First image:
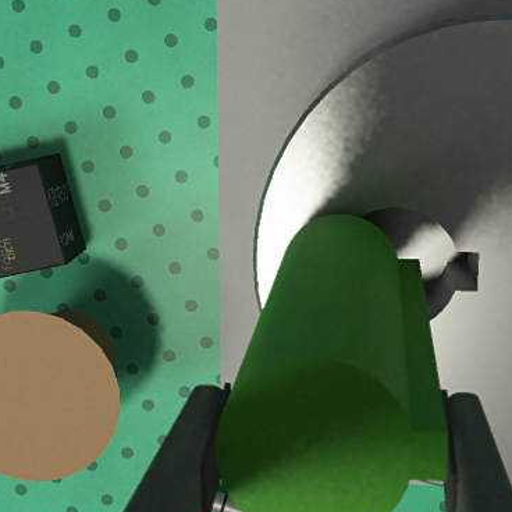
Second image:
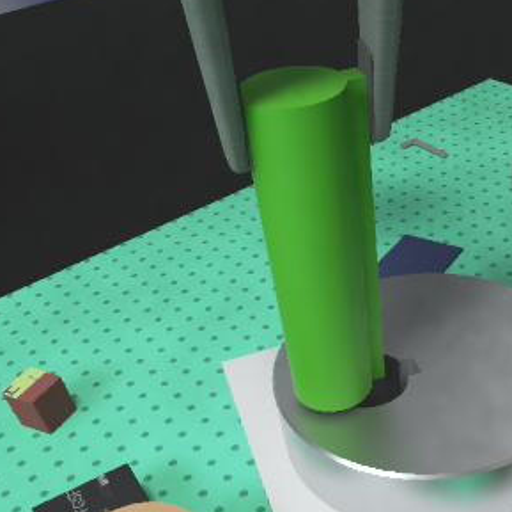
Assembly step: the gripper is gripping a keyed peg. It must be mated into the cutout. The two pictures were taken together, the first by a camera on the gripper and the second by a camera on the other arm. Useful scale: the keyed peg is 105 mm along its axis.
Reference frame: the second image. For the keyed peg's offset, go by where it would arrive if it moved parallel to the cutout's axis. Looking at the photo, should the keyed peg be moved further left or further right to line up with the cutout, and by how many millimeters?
Further right, 13 mm
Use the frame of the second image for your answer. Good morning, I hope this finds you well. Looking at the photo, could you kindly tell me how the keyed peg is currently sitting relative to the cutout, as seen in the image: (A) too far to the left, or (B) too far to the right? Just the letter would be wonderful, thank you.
A
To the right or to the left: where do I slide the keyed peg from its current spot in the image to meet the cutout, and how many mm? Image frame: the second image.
To the right, 13 mm
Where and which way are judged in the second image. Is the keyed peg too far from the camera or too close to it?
Too close to the camera, by 4 mm.
